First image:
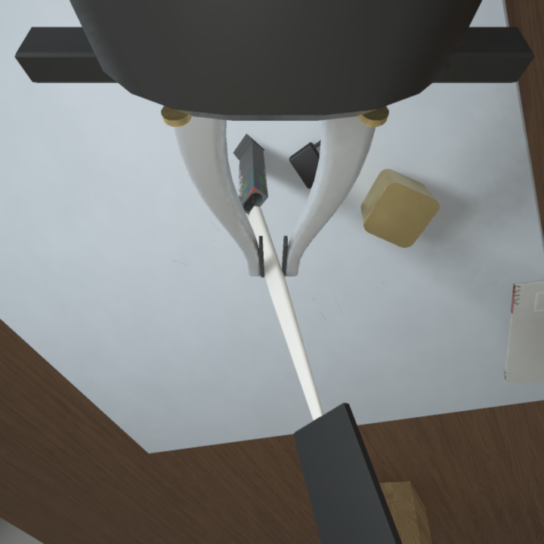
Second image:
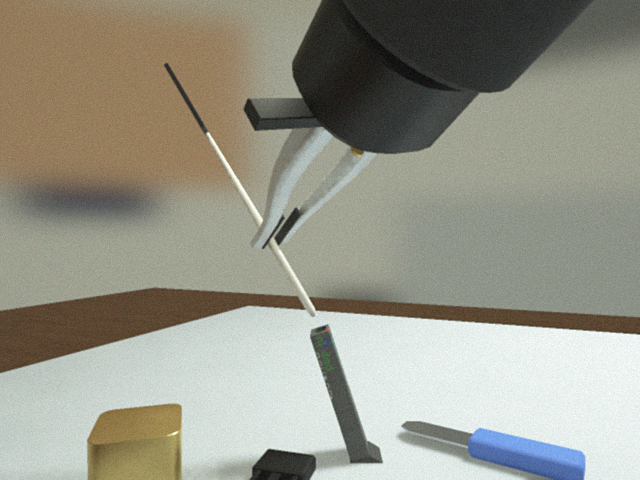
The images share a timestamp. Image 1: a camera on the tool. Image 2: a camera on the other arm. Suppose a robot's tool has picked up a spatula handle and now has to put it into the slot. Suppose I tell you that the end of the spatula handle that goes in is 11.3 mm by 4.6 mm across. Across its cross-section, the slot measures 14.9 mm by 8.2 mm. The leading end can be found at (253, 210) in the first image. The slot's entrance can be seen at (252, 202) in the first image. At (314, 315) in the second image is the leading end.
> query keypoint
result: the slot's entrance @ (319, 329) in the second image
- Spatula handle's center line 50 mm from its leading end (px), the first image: (272, 271)
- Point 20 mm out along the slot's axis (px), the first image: (253, 220)
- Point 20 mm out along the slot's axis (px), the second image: (308, 296)
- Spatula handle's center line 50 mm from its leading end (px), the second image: (270, 241)
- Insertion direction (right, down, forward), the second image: [0.31, 0.95, 0.01]
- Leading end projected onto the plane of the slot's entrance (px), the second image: (318, 329)
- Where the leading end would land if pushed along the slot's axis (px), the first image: (253, 202)

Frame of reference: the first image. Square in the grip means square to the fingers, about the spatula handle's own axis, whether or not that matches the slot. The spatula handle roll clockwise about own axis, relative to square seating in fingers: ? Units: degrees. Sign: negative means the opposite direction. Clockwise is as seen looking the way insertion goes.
33

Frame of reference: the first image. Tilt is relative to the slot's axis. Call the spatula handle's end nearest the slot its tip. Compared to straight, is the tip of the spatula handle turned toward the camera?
Yes

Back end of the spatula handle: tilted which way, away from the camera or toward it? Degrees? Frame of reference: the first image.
Away from the camera, 7°

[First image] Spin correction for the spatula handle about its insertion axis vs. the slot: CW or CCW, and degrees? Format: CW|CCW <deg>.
CW 6

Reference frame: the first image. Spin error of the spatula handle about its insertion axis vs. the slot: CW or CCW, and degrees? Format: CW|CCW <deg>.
CCW 6

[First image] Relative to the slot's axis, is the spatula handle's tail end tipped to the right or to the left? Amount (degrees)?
Right, 10 deg
